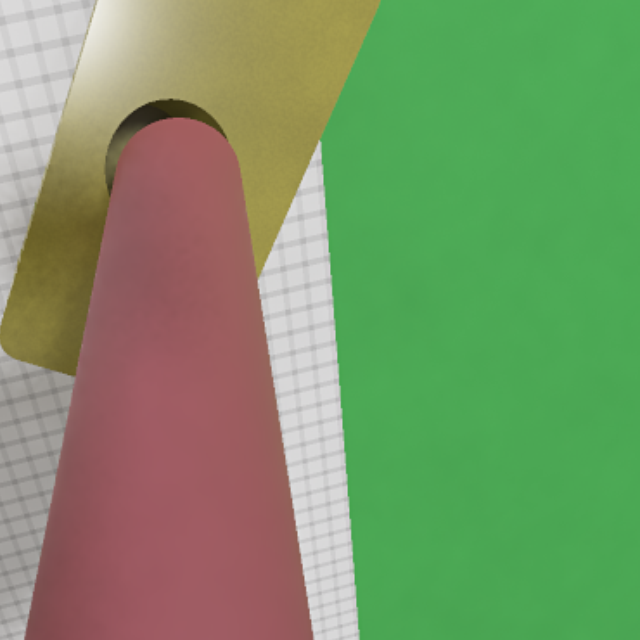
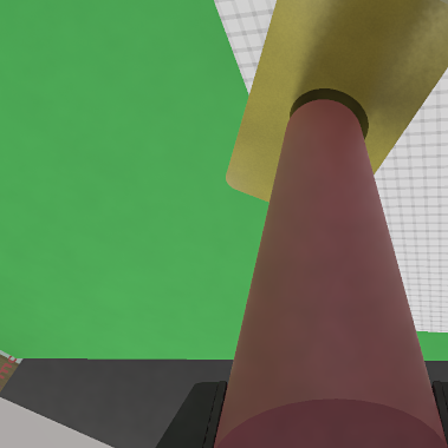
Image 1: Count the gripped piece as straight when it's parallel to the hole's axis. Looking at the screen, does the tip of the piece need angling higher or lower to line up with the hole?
Lower
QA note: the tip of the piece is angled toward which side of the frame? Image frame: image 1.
Right
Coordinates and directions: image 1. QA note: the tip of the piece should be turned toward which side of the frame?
Left
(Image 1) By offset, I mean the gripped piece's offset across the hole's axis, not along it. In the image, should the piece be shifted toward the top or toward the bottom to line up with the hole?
Toward the top
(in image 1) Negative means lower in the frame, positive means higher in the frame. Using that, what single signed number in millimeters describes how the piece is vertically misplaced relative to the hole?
-1.8 mm
